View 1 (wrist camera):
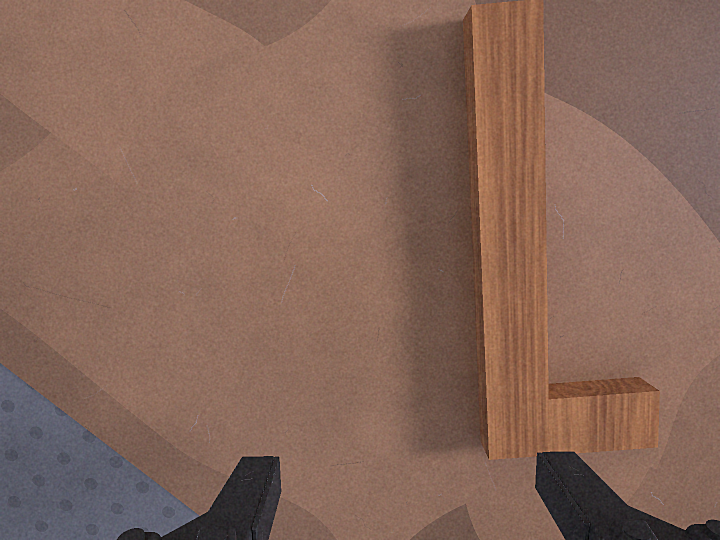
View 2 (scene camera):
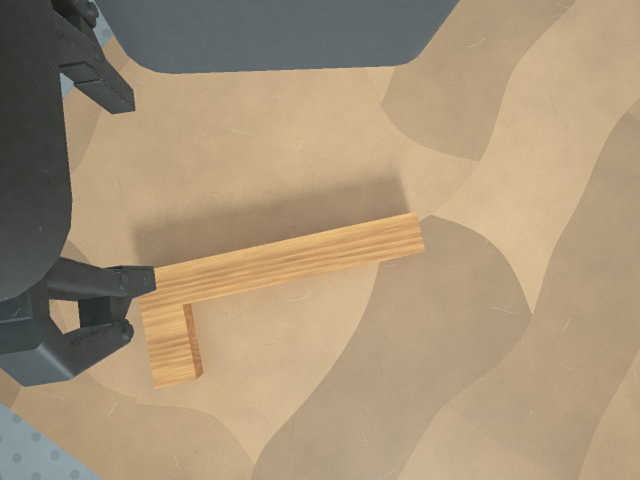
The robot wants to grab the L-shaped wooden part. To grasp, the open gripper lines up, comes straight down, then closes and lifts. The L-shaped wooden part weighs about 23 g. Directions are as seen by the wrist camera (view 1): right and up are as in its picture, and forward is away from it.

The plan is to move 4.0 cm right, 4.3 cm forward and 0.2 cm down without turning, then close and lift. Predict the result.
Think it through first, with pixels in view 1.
Open fingertips: (419, 424) and (603, 421)
Their height above the table: 0.5 cm
Way in: a finger hits the L-shaped wooden part at (617, 417).
Answer: A finger hits the L-shaped wooden part on the way in.
